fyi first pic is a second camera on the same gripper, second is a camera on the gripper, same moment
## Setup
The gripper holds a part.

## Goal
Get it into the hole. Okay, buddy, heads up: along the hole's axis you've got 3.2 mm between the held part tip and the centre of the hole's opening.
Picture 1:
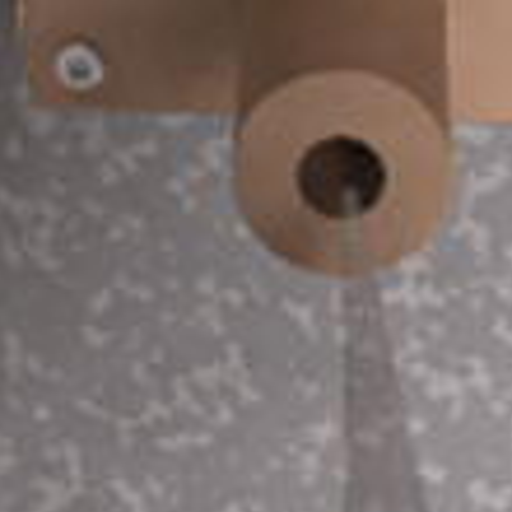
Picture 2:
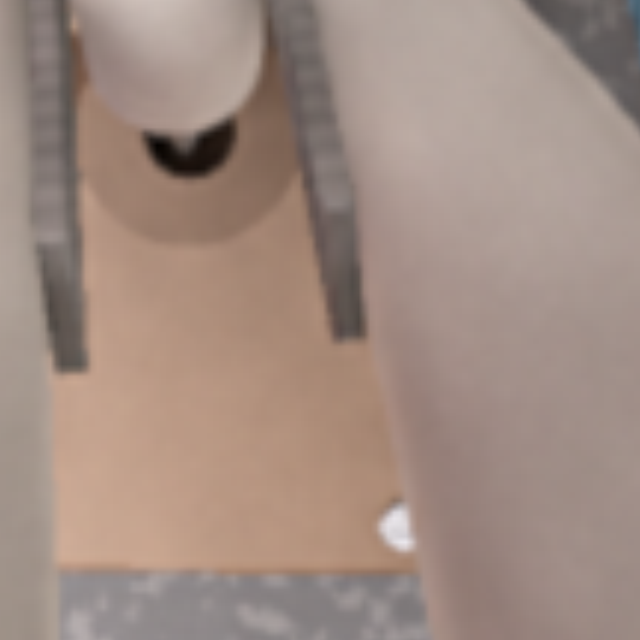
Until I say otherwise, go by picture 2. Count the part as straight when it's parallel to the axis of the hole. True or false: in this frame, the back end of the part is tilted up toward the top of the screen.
True
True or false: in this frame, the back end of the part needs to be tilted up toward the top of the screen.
False
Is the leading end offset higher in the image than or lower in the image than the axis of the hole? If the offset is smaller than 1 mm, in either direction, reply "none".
none
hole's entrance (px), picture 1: [341, 178]
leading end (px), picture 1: [349, 195]
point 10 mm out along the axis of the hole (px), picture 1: [340, 246]
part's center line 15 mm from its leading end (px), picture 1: [367, 345]
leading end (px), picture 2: [184, 142]
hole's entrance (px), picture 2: [189, 133]
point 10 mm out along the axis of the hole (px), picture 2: [201, 149]
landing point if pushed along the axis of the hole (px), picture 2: [181, 137]
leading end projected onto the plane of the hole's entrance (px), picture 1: [349, 174]
